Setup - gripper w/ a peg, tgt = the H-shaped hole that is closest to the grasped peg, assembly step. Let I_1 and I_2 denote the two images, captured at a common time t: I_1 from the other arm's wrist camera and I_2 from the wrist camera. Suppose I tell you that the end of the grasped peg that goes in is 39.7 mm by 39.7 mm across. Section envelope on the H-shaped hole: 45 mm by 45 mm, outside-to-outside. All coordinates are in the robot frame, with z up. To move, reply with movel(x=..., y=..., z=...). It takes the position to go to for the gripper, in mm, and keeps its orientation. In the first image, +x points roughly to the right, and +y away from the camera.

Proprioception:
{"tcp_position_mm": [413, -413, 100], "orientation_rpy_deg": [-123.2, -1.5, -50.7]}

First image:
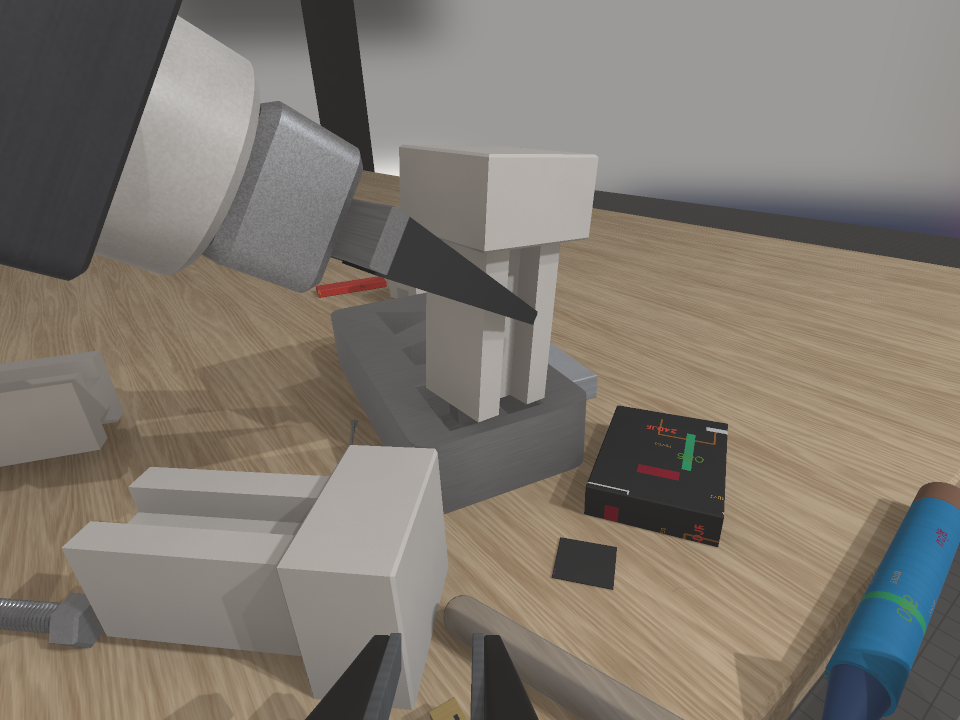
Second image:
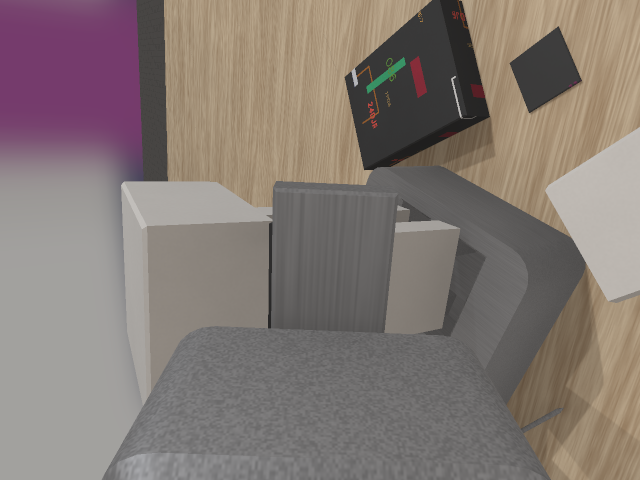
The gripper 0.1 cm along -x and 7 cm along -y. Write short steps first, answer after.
Now at [413, -413, 100]
Move by [-1, -70, 0]
x: 413 - 1 = 412
y: -413 - 70 = -483
z: 100 + 0 = 100
Answer: movel(x=412, y=-483, z=100)
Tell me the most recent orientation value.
[-123.2, -1.5, -50.7]
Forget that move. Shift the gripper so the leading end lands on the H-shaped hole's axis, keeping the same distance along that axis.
movel(x=409, y=-410, z=100)
